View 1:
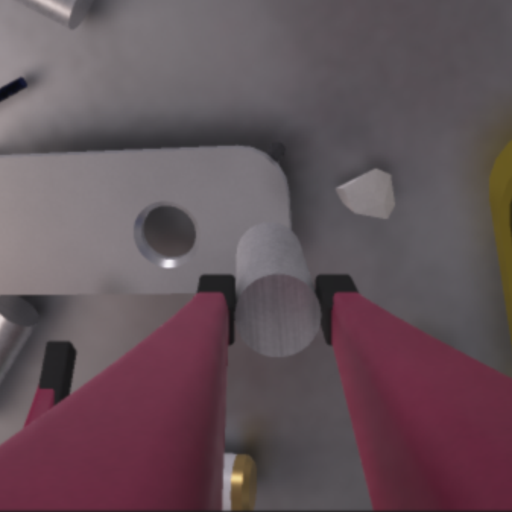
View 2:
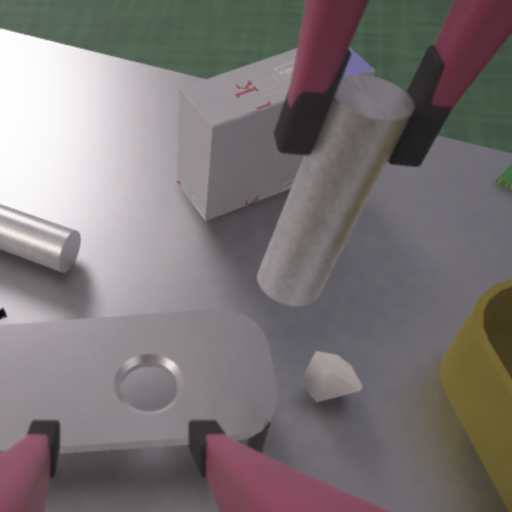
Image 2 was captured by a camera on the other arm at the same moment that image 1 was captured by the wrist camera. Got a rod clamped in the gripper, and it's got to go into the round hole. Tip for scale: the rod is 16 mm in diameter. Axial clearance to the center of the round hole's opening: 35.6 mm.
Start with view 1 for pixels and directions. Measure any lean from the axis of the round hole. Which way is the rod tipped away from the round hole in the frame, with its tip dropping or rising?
dropping
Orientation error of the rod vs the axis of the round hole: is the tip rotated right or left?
Left
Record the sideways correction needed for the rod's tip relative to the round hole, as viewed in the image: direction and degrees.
Right, 9.9°
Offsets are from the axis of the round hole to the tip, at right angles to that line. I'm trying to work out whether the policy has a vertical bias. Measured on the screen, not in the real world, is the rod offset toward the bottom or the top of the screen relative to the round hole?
Top
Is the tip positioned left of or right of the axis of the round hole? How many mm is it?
35.4 mm right
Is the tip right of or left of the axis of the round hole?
Right
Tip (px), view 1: x=269, y=254
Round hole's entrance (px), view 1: x=166, y=234
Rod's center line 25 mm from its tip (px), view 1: x=272, y=280
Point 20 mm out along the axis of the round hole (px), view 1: x=147, y=256
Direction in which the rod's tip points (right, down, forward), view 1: [0.00, -0.15, 0.99]
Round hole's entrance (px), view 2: x=148, y=383
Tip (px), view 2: x=288, y=282
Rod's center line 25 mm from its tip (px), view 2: x=324, y=203
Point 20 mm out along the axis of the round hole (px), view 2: x=147, y=344
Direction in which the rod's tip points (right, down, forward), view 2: [-0.10, 0.62, 0.78]
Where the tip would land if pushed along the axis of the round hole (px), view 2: x=269, y=359
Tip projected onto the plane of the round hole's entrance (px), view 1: x=286, y=214
